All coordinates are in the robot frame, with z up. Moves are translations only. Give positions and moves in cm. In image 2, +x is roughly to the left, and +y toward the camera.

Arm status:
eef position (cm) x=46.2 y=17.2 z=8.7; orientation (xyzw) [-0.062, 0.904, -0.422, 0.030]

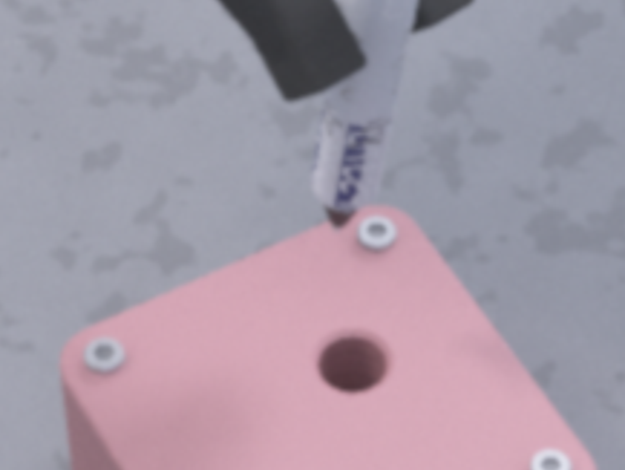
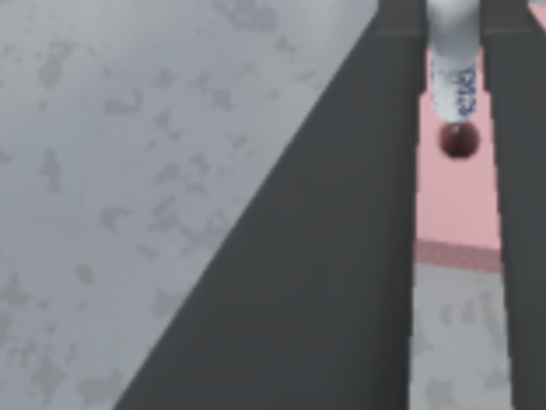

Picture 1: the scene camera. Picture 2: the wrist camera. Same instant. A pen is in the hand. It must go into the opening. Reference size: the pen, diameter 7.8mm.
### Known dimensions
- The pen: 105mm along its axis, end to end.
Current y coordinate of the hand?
17.2
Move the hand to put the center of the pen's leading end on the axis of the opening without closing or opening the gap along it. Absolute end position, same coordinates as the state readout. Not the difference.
x=46.2 y=16.8 z=8.7
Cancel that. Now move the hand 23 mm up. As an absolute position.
x=46.2 y=17.2 z=11.0
